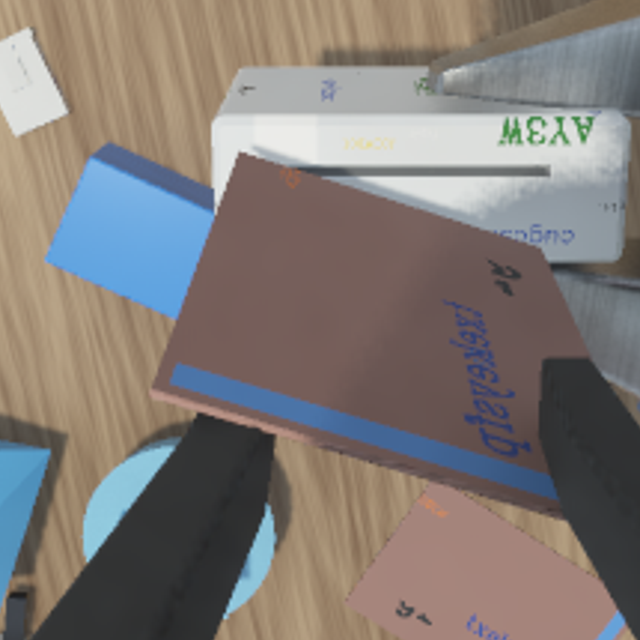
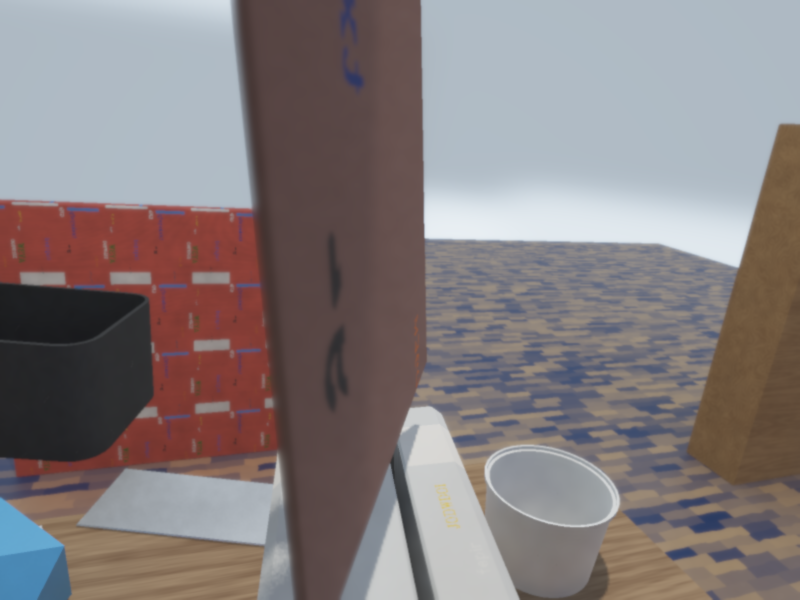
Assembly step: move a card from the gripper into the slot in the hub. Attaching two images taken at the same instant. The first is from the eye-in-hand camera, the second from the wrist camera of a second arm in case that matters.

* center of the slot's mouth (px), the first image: (394, 171)
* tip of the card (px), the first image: (390, 201)
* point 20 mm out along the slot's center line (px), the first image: (398, 206)
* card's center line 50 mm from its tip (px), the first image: (403, 322)
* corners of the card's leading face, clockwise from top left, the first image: (246, 153), (533, 244), (531, 249), (245, 157)
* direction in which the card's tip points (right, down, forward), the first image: [0.00, -0.27, 0.96]
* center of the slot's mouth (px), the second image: (412, 533)
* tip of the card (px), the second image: (389, 455)
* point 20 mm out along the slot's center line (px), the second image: (408, 379)
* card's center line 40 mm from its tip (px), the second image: (374, 81)
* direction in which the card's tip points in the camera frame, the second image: [0.03, 0.96, 0.29]
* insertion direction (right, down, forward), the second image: [0.03, 0.96, 0.29]
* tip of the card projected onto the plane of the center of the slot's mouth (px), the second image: (392, 530)
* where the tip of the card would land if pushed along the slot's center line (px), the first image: (389, 184)

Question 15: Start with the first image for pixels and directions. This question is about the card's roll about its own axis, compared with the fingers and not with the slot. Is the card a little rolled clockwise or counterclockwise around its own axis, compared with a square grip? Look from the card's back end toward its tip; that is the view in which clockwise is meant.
clockwise

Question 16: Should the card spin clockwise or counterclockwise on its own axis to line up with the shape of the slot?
counterclockwise

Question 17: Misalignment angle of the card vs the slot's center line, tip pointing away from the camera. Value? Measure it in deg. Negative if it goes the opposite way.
0

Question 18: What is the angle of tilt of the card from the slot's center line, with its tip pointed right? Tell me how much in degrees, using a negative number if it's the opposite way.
0

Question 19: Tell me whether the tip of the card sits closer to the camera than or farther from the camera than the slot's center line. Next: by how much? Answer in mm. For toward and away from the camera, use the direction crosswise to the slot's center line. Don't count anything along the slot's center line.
farther, 2 mm
